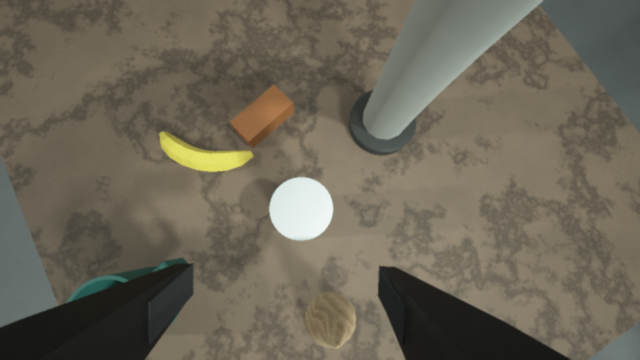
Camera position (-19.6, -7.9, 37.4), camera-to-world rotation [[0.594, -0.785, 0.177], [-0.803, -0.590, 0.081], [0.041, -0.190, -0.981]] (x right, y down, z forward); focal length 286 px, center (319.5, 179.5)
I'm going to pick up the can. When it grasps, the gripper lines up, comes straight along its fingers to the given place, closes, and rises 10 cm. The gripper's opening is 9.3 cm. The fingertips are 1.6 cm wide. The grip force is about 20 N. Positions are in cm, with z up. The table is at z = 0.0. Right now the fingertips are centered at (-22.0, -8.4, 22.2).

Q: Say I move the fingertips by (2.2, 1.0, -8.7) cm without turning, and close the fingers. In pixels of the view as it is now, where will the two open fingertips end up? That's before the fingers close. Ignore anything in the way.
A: (244, 232) and (357, 234)

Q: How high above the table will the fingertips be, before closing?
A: 13.5 cm

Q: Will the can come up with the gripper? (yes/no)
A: no

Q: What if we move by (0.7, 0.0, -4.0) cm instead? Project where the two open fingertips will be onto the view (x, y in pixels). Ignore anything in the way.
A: (225, 259) and (369, 261)

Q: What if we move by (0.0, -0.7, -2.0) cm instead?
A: (216, 280) and (379, 282)

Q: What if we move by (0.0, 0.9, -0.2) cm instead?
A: (180, 268) and (362, 270)

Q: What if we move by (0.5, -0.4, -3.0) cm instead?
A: (223, 268) and (375, 270)

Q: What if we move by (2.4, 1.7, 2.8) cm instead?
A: (174, 215) and (391, 220)

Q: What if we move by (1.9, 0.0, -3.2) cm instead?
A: (234, 245) and (382, 247)

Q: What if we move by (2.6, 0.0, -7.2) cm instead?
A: (253, 236) and (374, 238)

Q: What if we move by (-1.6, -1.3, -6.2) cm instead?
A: (227, 296) and (359, 297)
